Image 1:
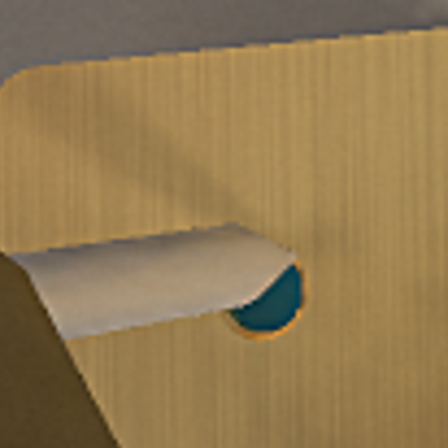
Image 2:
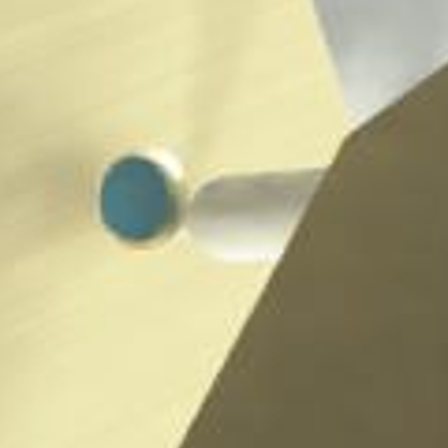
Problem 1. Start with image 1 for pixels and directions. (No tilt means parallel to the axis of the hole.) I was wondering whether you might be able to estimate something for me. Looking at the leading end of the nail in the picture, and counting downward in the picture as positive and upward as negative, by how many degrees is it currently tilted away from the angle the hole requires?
-7°

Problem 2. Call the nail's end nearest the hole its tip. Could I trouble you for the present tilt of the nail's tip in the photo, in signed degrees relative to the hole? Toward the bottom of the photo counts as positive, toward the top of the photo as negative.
-7°

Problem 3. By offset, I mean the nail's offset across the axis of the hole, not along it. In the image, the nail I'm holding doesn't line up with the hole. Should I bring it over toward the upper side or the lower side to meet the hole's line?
lower

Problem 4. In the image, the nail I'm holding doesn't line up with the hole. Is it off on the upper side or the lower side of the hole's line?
upper

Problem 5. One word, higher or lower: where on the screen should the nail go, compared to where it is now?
lower

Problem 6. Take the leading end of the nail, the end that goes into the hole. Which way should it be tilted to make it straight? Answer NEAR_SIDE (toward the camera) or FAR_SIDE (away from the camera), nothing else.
FAR_SIDE

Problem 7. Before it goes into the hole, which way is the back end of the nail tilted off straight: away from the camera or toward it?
The back end is tilted 5° away from the camera.

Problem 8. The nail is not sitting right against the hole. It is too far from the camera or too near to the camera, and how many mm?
Too near to the camera, by 2 mm.
